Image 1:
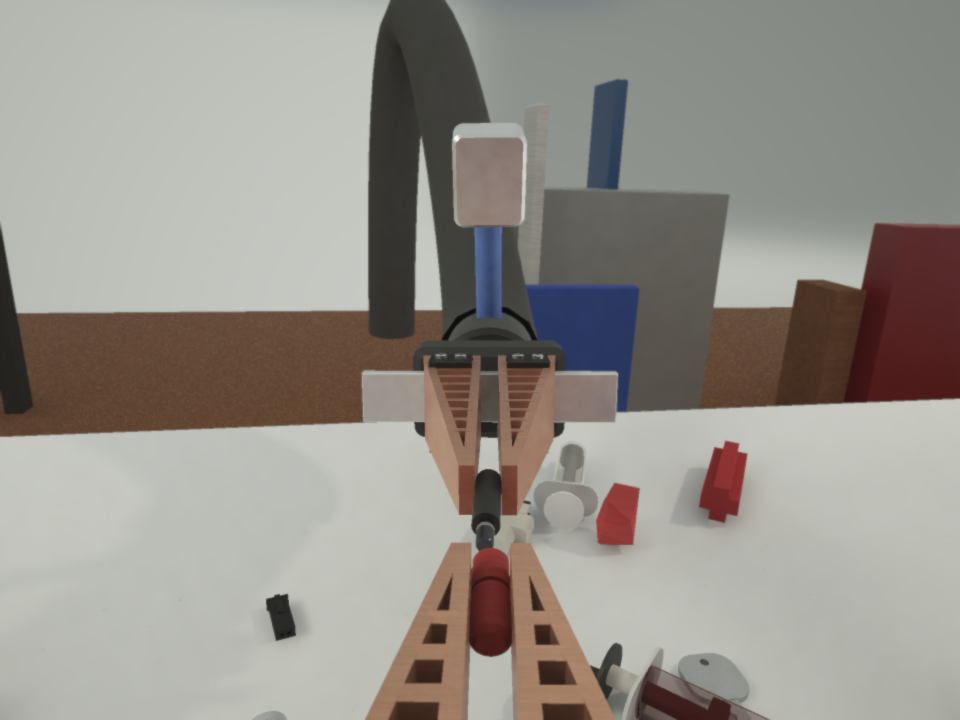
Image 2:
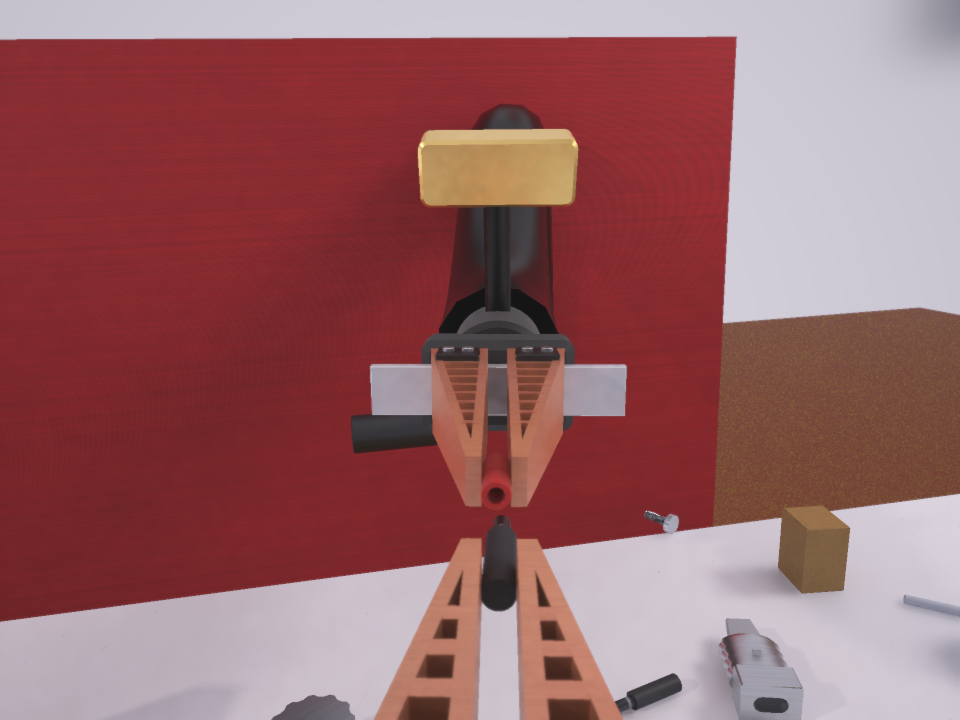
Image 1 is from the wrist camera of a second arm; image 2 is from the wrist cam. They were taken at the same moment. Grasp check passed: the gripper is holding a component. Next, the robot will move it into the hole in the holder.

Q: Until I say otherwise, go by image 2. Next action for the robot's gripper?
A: Move the component 2 mm left and 3 mm towards the camera. Then slide it straight in.
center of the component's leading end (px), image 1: [484, 546]
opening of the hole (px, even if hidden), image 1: [490, 562]
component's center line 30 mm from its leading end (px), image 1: [488, 483]
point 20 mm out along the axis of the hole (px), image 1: [490, 510]
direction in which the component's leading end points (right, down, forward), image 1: [-0.04, 0.31, -0.95]
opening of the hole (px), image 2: [496, 496]
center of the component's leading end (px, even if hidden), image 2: [502, 521]
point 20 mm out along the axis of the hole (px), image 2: [495, 530]
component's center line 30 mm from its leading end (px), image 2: [498, 590]
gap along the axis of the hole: 9 mm
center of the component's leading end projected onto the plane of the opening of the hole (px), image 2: [501, 506]
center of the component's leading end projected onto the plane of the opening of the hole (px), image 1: [484, 572]
